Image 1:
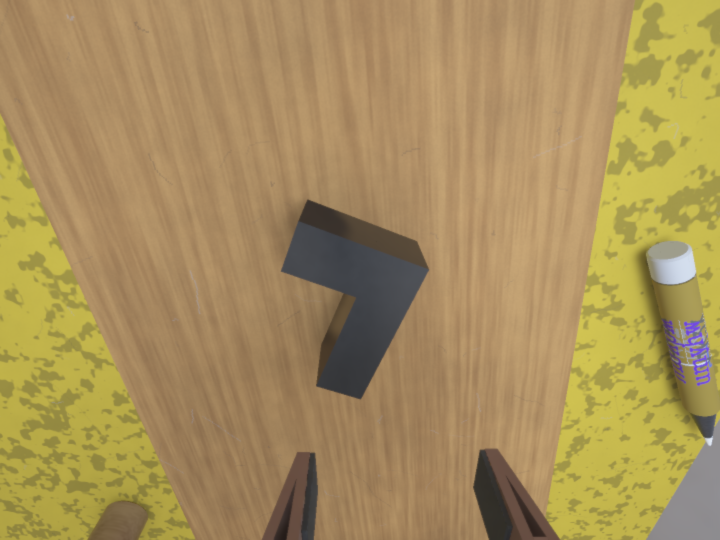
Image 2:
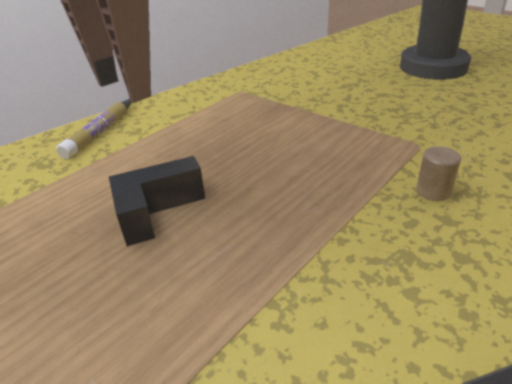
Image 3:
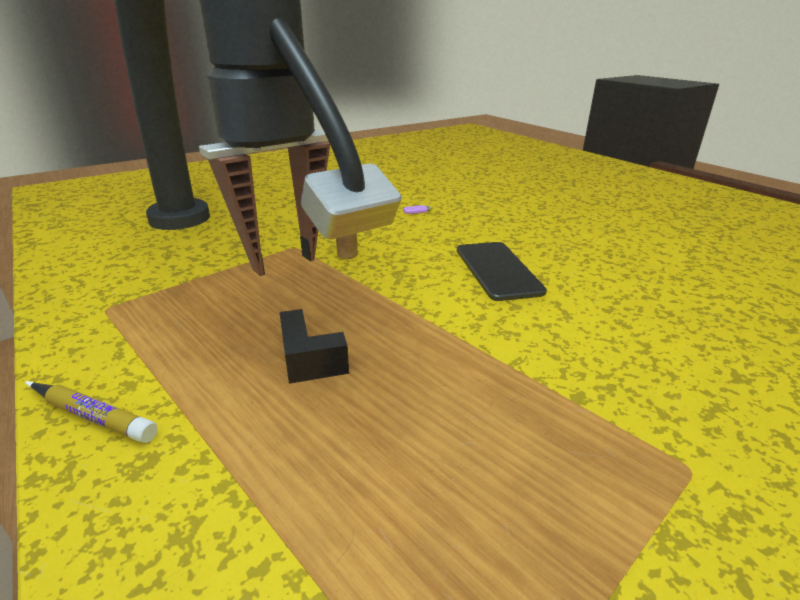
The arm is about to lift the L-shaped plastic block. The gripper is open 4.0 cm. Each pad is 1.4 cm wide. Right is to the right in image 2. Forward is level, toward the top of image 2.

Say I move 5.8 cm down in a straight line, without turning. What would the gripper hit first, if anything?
Nothing
